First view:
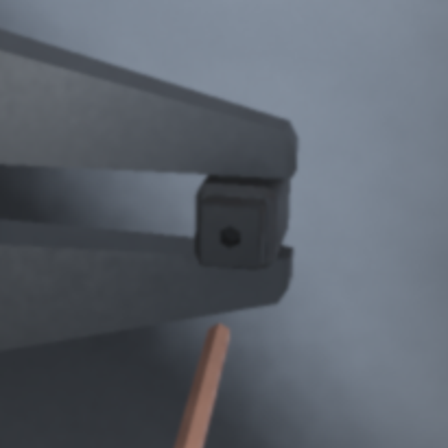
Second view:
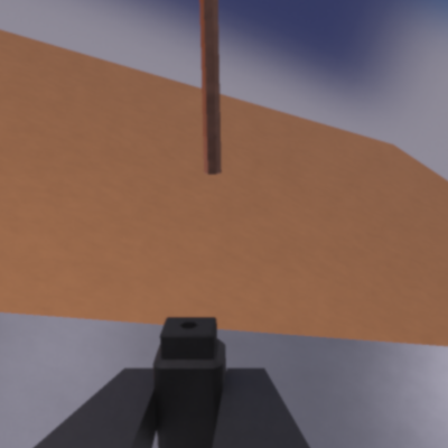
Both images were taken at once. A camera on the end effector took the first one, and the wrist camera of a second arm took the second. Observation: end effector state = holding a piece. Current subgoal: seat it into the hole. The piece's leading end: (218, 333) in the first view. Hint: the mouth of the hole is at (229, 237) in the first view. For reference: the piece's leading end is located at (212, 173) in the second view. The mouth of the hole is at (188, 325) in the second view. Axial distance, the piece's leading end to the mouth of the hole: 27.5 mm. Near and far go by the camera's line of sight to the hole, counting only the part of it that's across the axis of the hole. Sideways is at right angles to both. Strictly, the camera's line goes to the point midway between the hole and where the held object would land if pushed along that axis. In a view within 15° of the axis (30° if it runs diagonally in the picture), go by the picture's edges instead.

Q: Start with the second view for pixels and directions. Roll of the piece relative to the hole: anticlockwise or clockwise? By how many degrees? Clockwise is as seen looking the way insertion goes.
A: Anticlockwise, 1°

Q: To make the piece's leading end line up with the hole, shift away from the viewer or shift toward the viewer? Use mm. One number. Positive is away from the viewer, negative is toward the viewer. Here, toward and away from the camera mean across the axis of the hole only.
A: -2.4

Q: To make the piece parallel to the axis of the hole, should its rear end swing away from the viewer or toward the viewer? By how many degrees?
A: Toward, 4°

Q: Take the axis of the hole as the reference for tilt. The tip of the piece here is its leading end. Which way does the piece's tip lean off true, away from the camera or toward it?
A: Toward

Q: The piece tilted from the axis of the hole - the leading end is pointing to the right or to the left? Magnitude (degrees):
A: 0°
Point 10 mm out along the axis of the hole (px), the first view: (219, 257)
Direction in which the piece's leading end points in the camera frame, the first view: [0.02, -0.34, 0.94]
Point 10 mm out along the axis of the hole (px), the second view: (186, 273)
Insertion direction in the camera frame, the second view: [0.00, 0.94, 0.34]
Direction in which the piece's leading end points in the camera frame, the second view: [0.00, 0.96, 0.27]
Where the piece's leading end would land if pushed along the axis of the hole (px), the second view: (217, 319)
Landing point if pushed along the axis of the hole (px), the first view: (248, 271)
